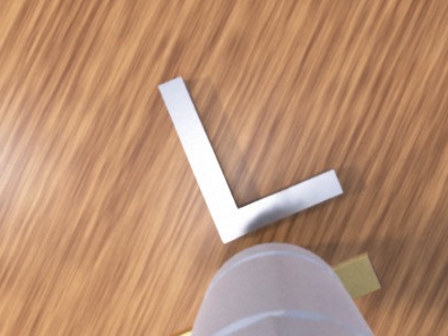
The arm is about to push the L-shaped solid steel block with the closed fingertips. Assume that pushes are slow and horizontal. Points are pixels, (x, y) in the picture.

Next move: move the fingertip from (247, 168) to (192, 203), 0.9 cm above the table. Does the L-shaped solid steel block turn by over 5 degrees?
No.
